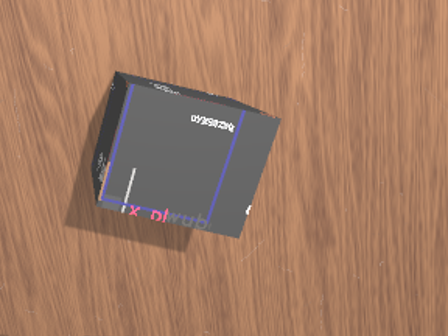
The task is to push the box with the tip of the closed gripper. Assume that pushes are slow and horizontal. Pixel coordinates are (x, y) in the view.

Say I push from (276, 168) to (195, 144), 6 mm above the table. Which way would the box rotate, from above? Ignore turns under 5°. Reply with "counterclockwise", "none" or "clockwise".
none

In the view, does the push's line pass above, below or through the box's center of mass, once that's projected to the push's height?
Through it

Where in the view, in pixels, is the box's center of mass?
(171, 146)

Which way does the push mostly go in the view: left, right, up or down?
left
